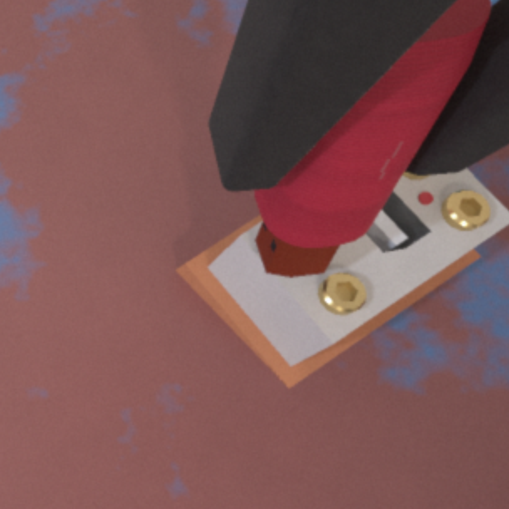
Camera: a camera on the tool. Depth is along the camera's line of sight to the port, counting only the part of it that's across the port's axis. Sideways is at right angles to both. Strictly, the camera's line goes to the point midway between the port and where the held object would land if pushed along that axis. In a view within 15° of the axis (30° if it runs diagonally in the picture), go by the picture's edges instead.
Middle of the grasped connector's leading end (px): (287, 253)
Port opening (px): (389, 222)
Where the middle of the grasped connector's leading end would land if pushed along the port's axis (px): (277, 261)
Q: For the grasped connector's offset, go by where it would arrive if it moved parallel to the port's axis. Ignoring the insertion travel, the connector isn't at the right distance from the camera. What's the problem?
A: It's too close to the camera.
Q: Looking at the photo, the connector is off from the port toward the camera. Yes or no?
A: Yes
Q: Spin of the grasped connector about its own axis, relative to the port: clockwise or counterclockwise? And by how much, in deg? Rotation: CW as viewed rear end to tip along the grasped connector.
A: 29 degrees clockwise
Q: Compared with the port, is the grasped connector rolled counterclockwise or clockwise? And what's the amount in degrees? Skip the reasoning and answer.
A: 29 degrees clockwise
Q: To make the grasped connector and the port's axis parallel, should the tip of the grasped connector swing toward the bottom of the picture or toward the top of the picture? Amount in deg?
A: 14 degrees up
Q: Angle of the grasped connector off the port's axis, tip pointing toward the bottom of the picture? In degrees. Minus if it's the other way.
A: 14
